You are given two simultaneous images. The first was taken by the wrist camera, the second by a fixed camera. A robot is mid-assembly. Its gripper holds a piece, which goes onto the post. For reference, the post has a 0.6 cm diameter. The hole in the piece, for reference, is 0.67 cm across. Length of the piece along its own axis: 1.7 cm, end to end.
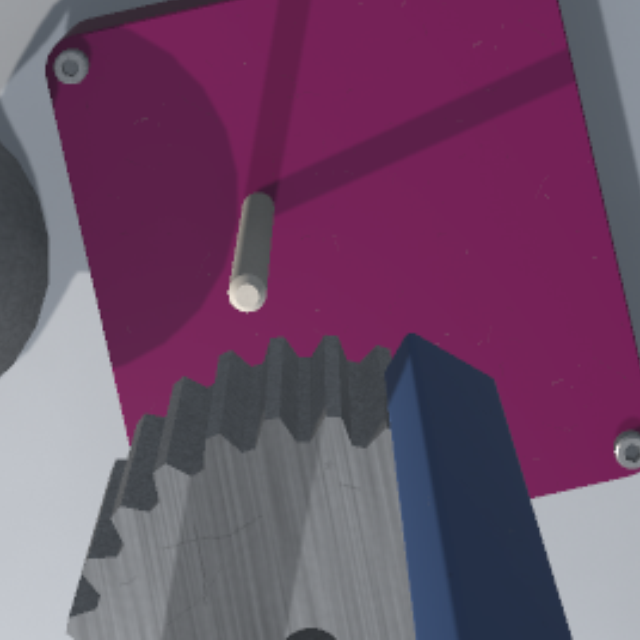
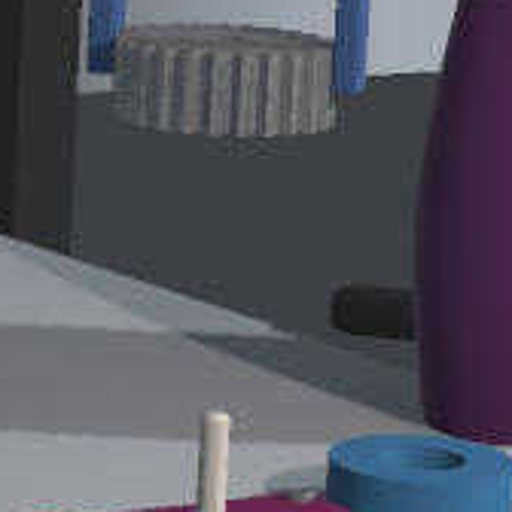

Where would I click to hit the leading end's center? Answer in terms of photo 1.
x=311, y=550
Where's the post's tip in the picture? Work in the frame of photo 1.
x=247, y=296
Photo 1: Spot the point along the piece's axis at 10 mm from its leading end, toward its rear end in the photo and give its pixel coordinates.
x=311, y=615
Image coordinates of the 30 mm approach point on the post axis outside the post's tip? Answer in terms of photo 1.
x=234, y=393
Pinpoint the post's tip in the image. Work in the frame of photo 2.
x=215, y=412
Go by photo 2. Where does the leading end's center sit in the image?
x=223, y=117
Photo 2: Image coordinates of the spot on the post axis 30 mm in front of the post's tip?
x=223, y=271
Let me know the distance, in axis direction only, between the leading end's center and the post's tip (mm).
60.2 mm
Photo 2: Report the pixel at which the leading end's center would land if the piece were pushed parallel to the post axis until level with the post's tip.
x=208, y=400
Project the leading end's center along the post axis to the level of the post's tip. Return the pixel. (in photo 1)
x=312, y=306
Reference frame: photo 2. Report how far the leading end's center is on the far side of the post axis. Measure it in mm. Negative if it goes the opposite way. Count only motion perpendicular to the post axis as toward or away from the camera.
10.2
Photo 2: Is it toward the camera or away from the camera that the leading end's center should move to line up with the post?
Toward
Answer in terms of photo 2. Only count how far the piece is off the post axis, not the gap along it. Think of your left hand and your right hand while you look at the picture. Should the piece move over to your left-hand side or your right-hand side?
It should move over to the right-hand side.
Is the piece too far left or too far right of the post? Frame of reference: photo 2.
left
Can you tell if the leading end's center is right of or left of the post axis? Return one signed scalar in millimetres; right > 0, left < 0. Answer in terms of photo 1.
10.3
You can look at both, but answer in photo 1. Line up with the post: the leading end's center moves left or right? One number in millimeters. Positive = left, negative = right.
10.3
